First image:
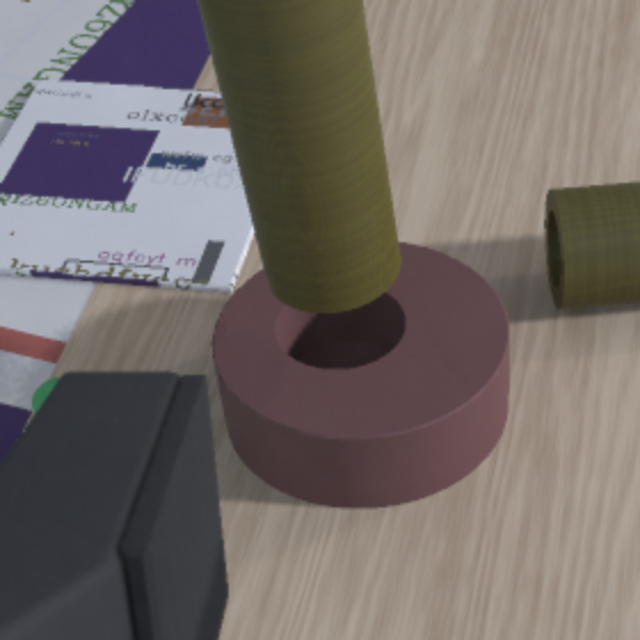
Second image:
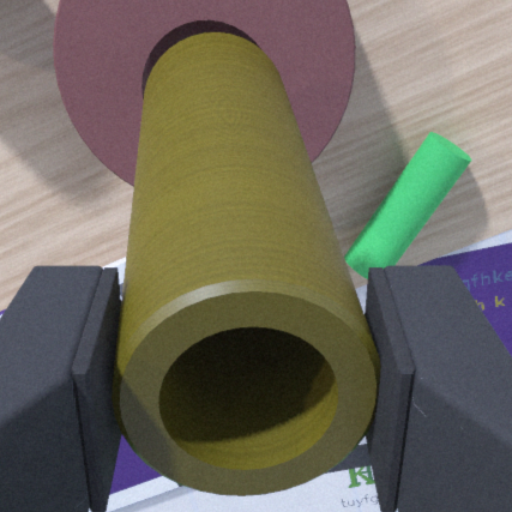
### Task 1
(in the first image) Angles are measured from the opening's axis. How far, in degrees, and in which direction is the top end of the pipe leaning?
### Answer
4° to the left
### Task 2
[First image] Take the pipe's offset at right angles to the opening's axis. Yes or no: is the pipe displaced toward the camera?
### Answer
Yes
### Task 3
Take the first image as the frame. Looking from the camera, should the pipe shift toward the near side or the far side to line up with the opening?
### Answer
Far side
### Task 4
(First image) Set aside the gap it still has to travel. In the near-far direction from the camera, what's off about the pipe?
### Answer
It's too near the camera.
